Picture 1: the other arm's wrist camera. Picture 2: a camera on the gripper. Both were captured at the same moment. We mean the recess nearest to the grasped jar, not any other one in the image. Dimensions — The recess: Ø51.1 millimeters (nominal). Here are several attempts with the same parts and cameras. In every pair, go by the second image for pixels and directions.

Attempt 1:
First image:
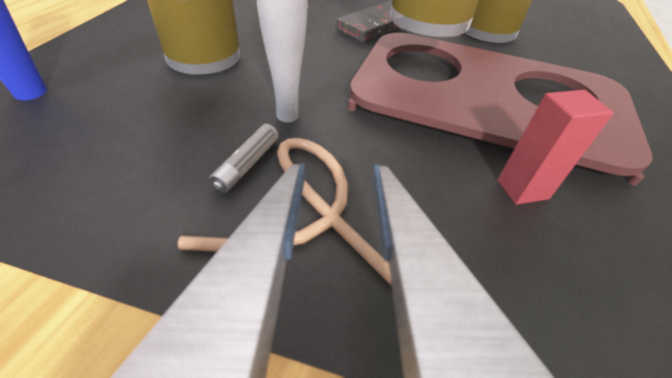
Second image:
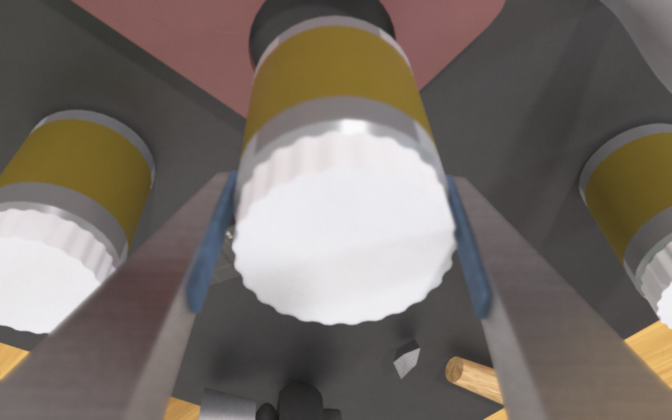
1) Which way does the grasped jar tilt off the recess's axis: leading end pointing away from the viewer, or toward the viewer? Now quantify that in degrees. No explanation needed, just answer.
0°
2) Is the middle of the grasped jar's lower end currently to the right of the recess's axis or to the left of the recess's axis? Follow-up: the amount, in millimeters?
2.7 mm right
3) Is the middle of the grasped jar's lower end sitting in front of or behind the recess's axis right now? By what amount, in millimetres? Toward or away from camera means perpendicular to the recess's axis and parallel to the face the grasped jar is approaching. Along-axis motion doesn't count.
1.4 mm behind

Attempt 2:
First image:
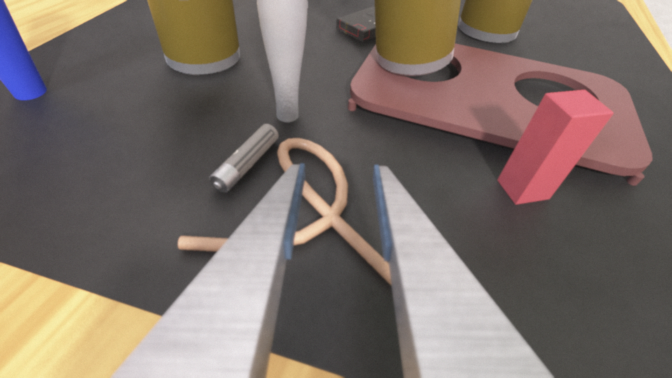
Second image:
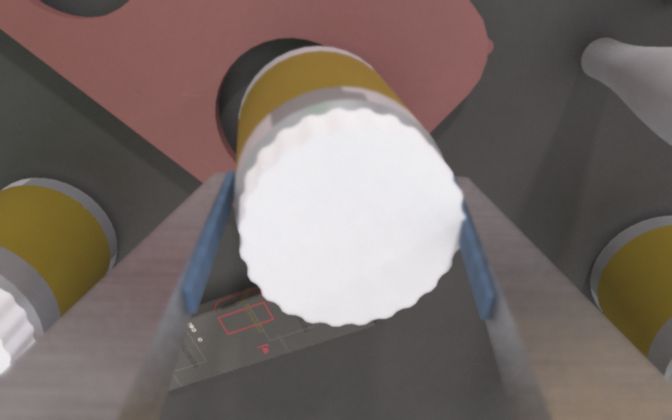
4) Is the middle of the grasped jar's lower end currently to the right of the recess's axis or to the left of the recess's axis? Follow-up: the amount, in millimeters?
7.9 mm right

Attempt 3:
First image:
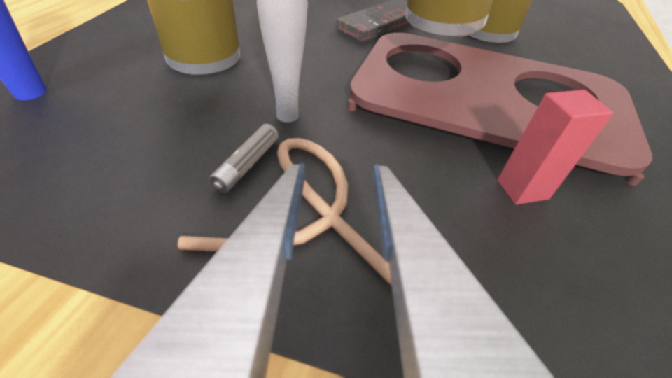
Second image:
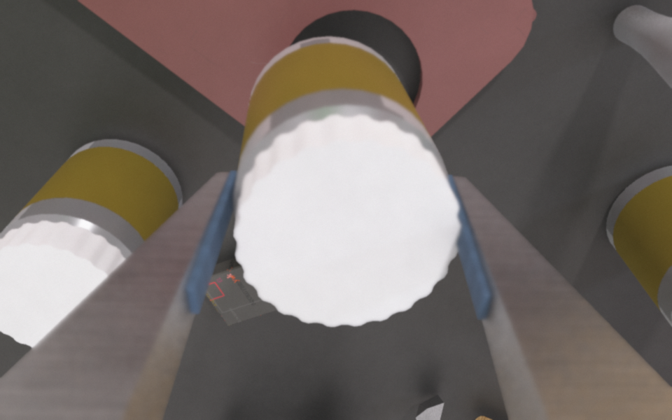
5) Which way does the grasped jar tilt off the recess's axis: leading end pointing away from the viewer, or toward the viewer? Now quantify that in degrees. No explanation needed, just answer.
1° away
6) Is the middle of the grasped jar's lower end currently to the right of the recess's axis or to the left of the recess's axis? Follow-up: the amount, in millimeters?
8.3 mm left
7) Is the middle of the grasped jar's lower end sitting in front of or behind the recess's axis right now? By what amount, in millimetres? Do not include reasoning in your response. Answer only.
0.4 mm behind

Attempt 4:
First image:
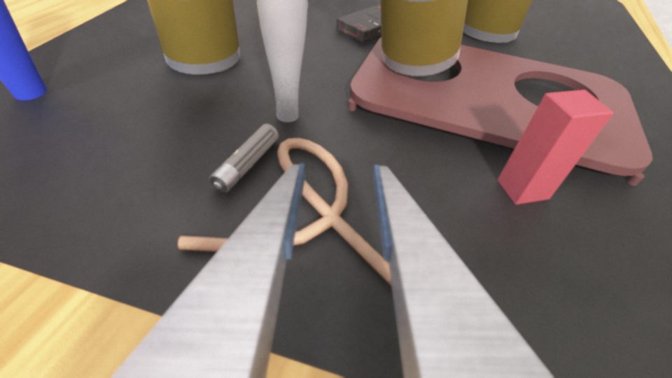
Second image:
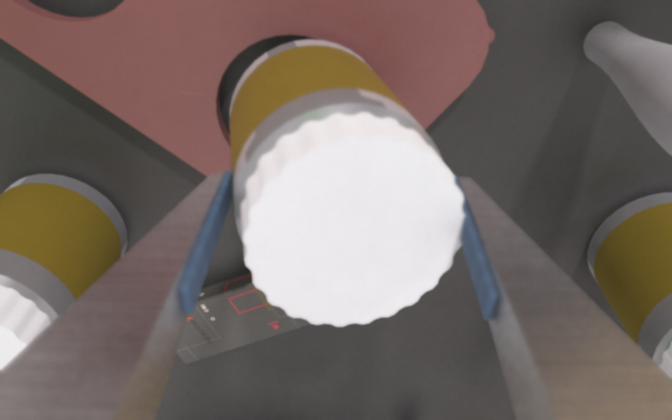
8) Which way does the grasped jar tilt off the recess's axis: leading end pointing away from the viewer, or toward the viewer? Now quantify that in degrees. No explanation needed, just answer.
4° away
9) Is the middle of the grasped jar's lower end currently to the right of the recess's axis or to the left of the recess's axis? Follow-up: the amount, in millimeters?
4.8 mm right
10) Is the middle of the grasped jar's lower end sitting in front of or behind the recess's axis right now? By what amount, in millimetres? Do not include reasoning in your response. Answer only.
2.2 mm in front
